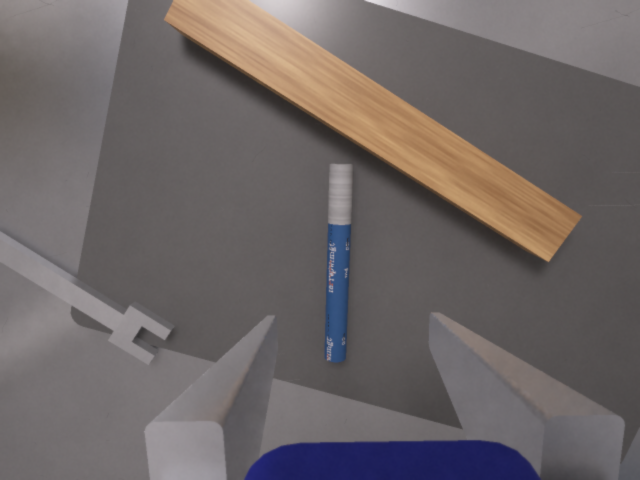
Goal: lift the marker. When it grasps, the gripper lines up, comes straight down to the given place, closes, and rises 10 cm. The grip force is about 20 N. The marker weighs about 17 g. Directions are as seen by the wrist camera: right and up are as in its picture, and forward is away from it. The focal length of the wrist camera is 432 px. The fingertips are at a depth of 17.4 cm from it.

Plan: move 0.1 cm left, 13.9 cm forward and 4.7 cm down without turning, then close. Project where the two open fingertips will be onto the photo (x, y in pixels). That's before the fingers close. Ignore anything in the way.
(295, 356) and (379, 355)

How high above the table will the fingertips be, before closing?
1.2 cm

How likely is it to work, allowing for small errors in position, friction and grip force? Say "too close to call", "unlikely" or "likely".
too close to call
